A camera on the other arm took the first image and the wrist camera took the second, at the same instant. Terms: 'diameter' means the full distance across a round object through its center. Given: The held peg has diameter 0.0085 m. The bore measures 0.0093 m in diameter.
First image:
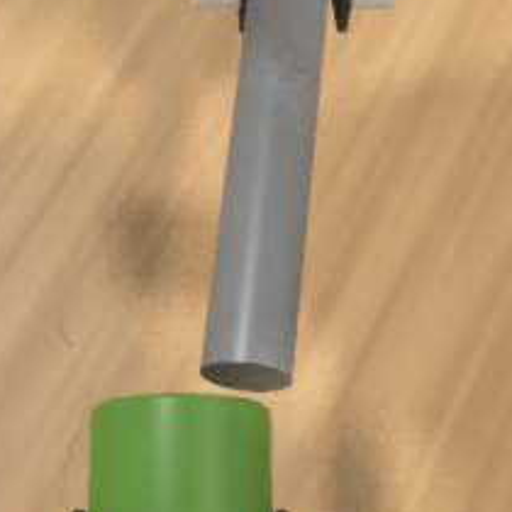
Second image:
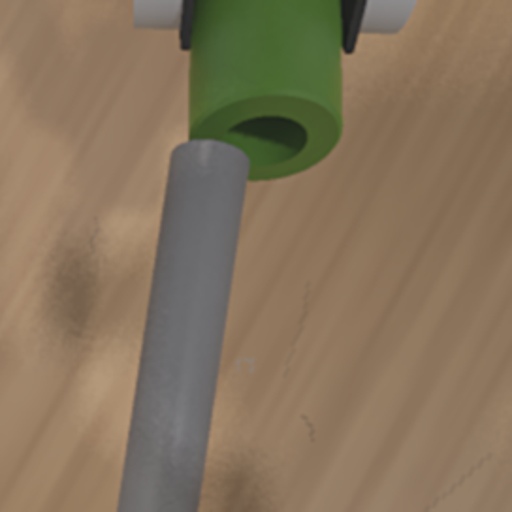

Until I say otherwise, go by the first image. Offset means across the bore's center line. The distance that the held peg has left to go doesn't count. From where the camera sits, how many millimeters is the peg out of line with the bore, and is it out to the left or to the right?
5.9 mm, to the right

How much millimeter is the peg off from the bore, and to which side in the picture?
5.9 mm to the right

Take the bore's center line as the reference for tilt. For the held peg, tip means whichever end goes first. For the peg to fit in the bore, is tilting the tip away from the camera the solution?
Yes

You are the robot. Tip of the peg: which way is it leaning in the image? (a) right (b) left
b

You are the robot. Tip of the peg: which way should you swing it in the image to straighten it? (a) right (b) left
a

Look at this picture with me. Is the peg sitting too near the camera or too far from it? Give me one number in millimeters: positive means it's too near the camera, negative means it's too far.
+0.7 mm

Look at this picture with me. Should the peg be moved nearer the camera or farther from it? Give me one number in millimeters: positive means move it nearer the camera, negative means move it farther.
-0.7 mm
